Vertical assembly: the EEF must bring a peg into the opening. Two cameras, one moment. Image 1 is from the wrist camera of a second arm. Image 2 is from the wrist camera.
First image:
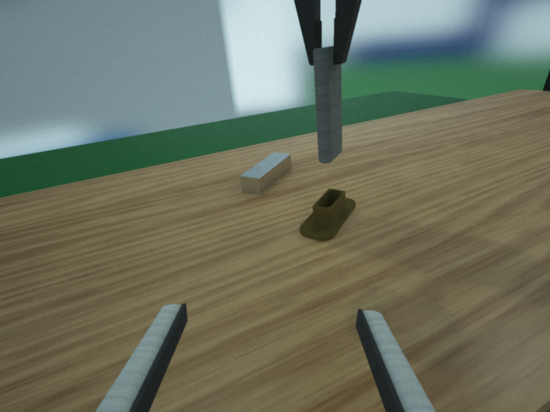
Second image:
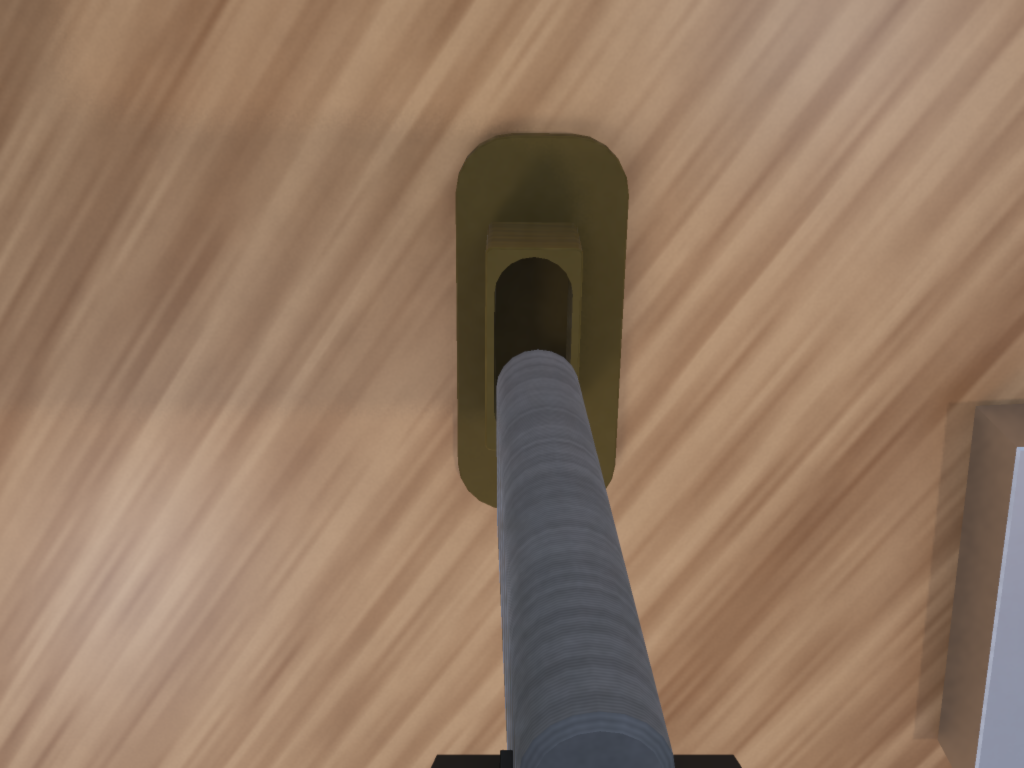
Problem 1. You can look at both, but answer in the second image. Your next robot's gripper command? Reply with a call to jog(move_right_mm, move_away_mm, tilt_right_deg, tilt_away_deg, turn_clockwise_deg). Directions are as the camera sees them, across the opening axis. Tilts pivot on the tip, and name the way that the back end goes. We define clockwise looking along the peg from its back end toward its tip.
jog(0.0, -2.0, -2, 1, 1)
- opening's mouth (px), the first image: (329, 198)
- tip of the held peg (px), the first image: (330, 156)
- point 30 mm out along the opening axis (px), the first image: (329, 171)
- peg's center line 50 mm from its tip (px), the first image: (329, 102)
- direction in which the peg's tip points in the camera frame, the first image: [0.12, 0.87, 0.47]
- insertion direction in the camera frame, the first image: [0.08, 0.87, 0.48]
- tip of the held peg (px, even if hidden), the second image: (536, 455)
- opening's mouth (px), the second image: (532, 353)
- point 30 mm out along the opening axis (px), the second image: (534, 410)
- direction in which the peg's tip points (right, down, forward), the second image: [-0.04, -0.36, 0.93]
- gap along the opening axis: 44.3 mm
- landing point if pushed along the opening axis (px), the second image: (532, 362)
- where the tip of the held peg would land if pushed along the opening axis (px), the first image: (330, 197)
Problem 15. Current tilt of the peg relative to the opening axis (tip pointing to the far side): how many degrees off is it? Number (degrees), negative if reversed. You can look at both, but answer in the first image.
0
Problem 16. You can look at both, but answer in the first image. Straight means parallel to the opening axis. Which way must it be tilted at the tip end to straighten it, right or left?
left
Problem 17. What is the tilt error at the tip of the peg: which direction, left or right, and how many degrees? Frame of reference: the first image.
Right, 2°
